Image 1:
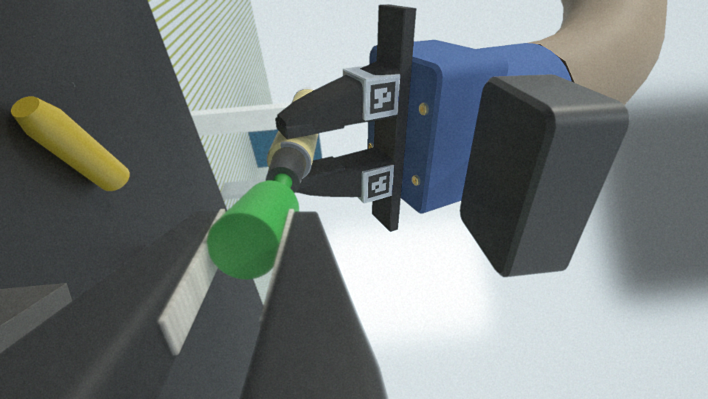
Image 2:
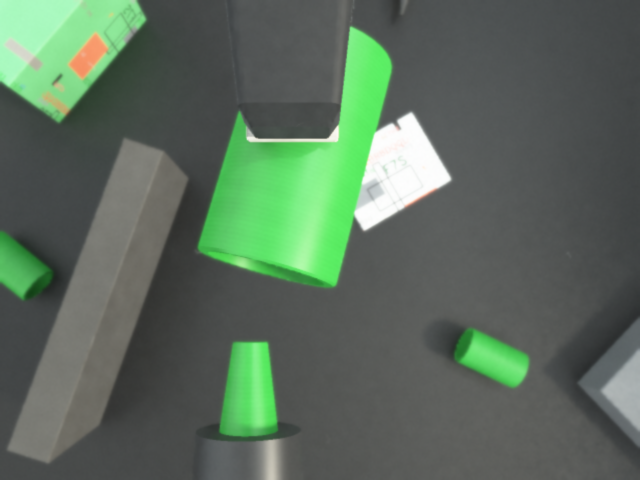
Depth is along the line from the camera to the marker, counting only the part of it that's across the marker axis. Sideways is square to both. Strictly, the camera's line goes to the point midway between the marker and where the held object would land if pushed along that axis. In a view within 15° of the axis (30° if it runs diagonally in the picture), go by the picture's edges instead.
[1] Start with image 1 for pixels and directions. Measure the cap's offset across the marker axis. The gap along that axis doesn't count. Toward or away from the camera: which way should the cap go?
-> Away from the camera
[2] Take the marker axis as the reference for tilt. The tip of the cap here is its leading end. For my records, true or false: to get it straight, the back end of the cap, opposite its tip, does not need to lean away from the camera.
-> False
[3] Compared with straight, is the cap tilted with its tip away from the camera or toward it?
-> It's tilted with its tip away from the camera.
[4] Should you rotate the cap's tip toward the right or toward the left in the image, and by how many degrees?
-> Toward the left, 7°
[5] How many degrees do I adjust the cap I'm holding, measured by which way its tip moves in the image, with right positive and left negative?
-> -7°
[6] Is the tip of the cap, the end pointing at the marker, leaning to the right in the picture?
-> Yes
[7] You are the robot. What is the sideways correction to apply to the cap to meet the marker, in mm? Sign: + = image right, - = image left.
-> +0.7 mm
